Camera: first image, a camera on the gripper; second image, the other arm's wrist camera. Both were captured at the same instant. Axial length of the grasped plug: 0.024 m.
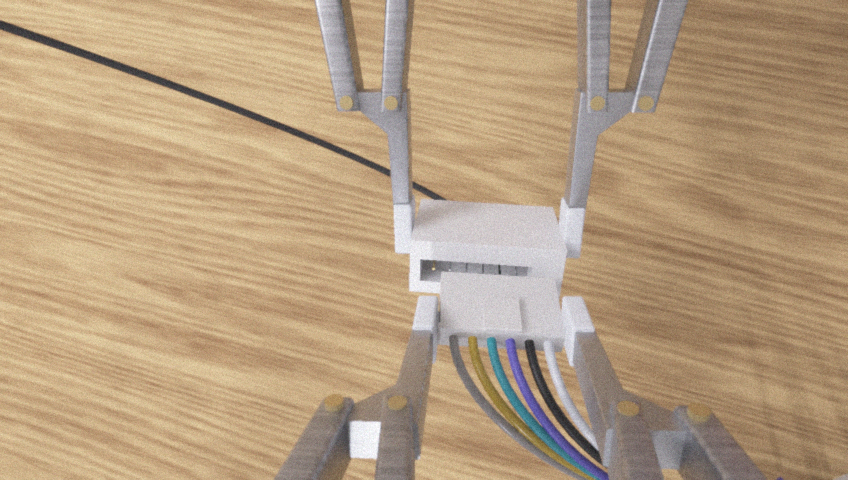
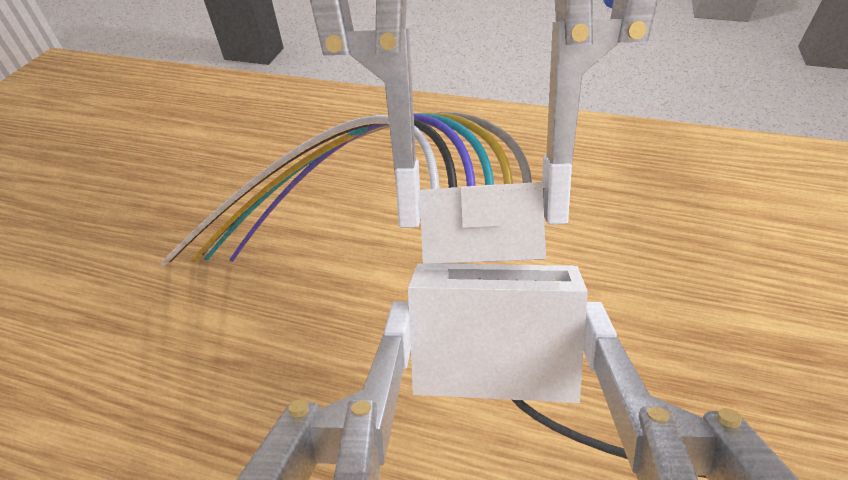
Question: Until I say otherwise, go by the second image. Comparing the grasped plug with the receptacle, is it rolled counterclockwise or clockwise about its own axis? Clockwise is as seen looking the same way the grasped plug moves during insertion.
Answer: clockwise

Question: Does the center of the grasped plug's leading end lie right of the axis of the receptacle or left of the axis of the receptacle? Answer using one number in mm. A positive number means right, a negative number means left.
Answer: -7.6

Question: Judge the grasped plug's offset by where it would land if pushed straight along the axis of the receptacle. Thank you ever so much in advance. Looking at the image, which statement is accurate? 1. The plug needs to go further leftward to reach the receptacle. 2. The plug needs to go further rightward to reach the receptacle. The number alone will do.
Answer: 2

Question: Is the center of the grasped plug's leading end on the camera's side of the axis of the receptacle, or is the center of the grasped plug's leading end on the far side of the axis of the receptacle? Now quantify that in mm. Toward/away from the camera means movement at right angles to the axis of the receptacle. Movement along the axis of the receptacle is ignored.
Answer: far side, 0.2 mm

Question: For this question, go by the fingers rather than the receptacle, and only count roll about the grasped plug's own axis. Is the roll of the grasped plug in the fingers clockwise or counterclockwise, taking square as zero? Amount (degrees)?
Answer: clockwise, 6.9 degrees

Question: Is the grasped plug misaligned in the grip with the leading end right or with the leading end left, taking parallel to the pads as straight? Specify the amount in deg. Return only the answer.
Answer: right, 1.5 degrees

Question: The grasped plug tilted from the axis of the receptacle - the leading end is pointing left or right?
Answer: right

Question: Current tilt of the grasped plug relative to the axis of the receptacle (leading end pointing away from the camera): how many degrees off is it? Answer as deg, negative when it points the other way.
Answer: -17.8

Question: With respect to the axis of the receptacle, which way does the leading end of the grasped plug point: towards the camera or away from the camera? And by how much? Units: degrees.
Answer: towards, 17.8 degrees
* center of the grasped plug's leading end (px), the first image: (496, 282)
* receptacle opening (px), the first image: (474, 274)
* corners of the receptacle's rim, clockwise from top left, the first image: (420, 259), (532, 267), (528, 288), (419, 280)
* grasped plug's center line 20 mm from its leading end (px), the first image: (499, 329)
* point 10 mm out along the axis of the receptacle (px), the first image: (474, 288)
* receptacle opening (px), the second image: (507, 274)
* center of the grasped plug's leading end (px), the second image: (484, 261)
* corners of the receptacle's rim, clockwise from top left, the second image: (448, 268), (567, 270), (571, 281), (445, 279)
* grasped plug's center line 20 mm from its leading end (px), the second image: (481, 200)
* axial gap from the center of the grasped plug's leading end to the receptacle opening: 4.5 mm
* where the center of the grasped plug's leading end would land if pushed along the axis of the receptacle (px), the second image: (484, 274)
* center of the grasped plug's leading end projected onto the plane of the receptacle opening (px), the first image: (495, 276)
